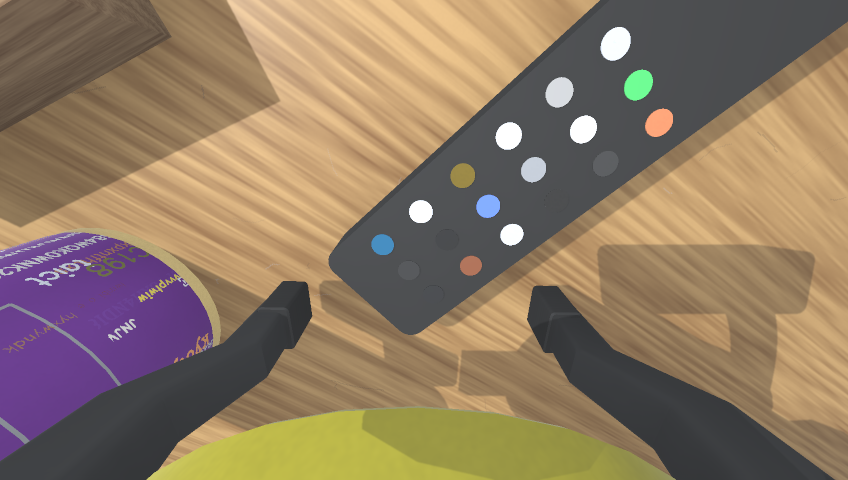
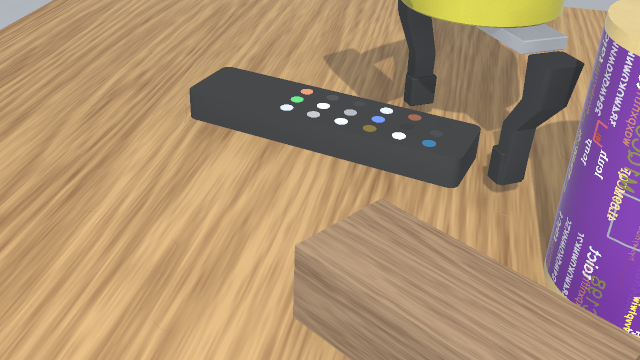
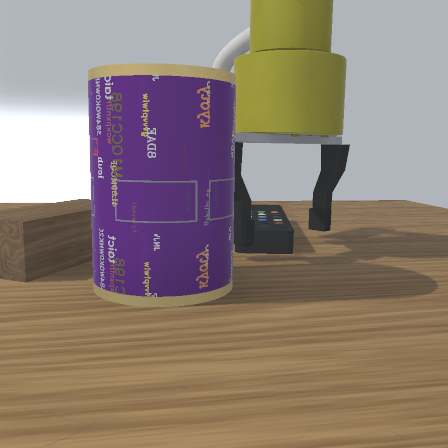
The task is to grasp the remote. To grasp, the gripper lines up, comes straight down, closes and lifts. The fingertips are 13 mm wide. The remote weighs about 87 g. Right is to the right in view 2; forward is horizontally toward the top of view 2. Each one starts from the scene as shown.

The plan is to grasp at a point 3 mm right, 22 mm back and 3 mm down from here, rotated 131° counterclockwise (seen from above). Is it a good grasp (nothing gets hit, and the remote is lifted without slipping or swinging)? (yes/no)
no

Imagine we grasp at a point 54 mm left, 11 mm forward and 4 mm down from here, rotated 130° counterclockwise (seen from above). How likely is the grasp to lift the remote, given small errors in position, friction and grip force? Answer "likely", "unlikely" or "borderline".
likely

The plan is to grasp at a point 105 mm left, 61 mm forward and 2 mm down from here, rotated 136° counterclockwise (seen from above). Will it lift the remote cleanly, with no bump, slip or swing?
No

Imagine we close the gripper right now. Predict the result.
It slips out as the fingers close.

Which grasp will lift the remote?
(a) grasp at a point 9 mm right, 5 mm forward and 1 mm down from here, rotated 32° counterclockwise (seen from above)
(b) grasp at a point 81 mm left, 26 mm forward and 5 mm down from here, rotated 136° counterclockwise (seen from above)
(b)

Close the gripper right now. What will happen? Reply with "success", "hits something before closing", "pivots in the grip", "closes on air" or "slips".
slips

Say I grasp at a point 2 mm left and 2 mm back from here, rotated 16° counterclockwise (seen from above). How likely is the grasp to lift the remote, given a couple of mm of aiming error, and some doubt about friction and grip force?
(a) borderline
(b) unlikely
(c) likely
b

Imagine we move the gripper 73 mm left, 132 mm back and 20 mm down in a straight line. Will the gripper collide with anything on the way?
Yes.

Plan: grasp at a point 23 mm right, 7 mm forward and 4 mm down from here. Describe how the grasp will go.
The fingers miss it, and close on air.

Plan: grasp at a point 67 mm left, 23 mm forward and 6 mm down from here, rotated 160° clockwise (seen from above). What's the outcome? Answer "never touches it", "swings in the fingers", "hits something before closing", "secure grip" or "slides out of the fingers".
hits something before closing
